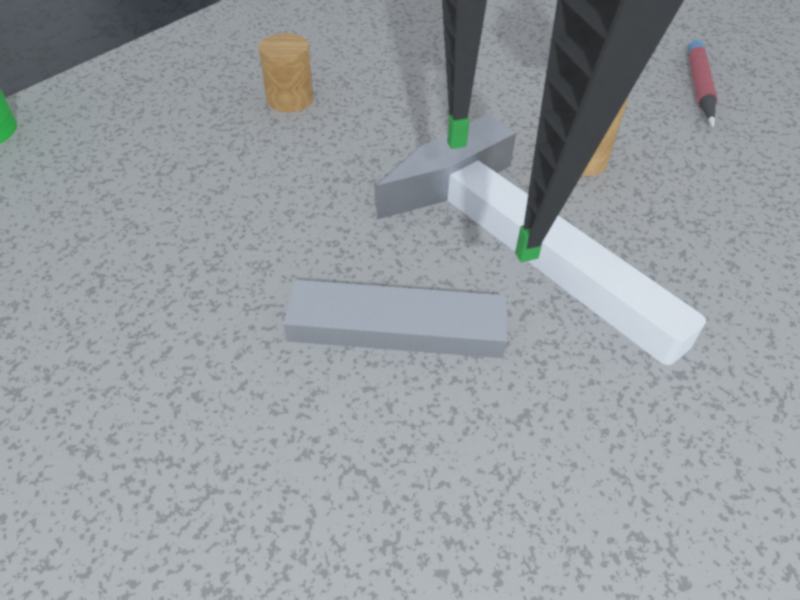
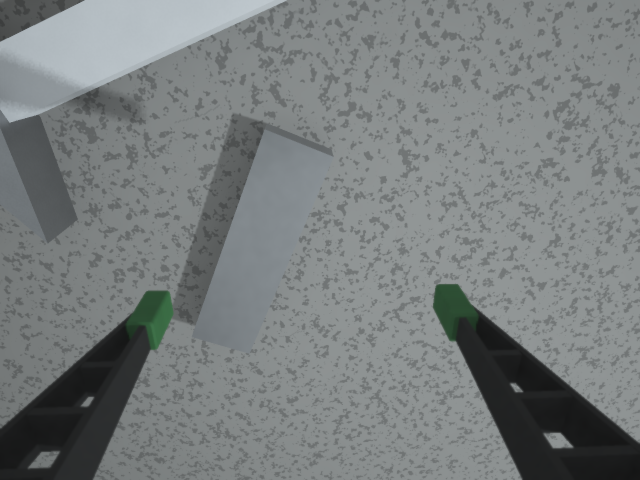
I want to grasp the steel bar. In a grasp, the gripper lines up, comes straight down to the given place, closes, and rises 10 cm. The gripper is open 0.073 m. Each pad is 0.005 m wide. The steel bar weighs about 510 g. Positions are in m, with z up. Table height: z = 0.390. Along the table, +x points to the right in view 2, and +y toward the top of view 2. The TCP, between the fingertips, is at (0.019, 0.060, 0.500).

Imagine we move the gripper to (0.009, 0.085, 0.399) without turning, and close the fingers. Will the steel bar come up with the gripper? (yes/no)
no

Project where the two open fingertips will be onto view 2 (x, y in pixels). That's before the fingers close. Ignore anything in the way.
(202, 136) and (359, 135)

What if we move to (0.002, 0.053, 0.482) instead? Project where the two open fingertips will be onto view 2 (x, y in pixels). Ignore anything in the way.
(139, 292) and (366, 287)

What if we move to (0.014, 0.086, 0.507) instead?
(128, 224) and (437, 219)

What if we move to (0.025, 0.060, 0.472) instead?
(215, 255) and (429, 251)
